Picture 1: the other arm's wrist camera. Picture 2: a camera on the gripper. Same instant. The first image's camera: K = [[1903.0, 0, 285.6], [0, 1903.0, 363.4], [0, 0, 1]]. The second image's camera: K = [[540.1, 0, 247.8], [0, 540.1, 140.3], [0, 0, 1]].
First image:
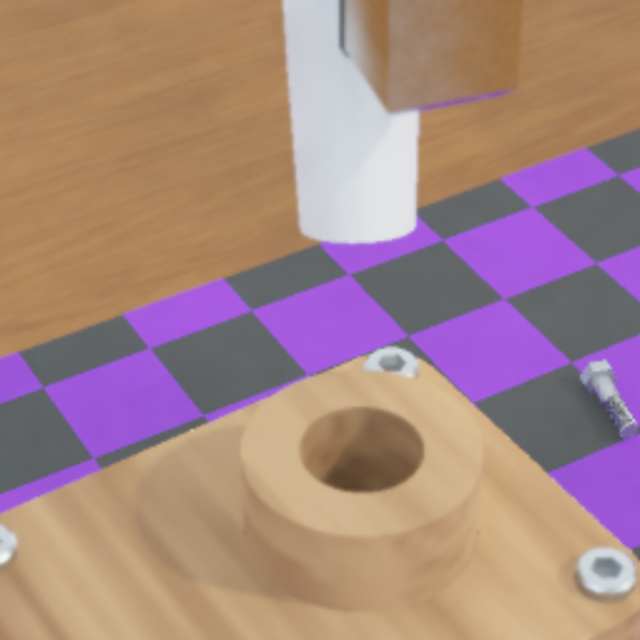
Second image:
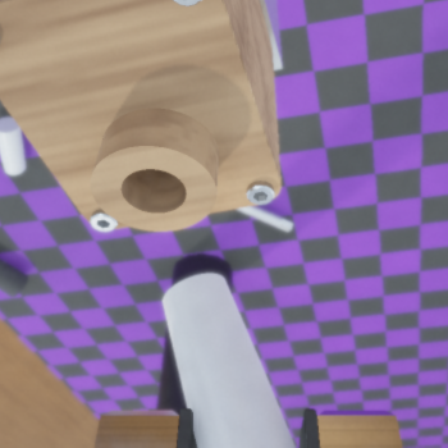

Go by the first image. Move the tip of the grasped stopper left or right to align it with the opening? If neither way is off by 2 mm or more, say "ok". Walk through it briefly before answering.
Tip at (357, 227), opening at (361, 448)
Gap along the axis ≈ 22.7 mm
Pushed straight in, it lands at (356, 385)
Its miss has a component of 5.5 px left
Scale that way ≈ 8.84 px/mm
Offset = 5.5 / 8.84 = 0.6 mm
So: ok
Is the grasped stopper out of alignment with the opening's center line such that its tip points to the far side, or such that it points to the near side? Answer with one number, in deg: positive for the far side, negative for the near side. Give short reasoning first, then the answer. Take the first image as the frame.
If it were straight, the grasped stopper would be seen about 53° from end-on
It's seen about 74° from end-on
Its rear end leans 74 - 53 = 21° to the far side, so its tip points to the near side
So: -21
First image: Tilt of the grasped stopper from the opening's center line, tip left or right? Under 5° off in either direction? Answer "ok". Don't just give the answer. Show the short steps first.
Tip at (357, 227)
10 mm back along its center line: (355, 135)
If it were straight, that would be at (358, 149)
The difference has a component of 3.1 px left
At about 9.53 px/mm, that's 3.1 / 9.53 = 0.3 mm
Its rear end leans asin(0.3 / 10) = 2° that way, so its tip points right
So: ok
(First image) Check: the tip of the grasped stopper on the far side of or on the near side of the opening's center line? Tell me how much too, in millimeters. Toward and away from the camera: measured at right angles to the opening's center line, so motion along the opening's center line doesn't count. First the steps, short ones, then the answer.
The first image: tip at (357, 227), opening at (361, 448)
The second image: tip at (194, 292), opening at (154, 192)
Let g be the gap along the axis, d the offset away from the first image's camera, and s the offset to the right in the first image
s ≈ -0.6 mm
In the first image it looks 23.8 mm out along the axis: 0.73 g + 0.69 d = 23.8
In the second image it looks 10.7 mm across the axis (right is positive): 0.99 d - 0.11 s = 10.7
Solving: g = 22.4 mm, d = 10.7 mm
So: Far side, 10.7 mm
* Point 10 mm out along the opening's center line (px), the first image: (362, 381)
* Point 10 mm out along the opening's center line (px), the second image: (147, 228)
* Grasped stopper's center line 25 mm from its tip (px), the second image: (240, 429)
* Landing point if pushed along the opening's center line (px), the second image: (202, 201)
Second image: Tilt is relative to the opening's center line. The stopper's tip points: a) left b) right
a
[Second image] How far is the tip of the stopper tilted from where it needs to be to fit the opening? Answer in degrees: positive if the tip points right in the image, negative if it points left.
-21°
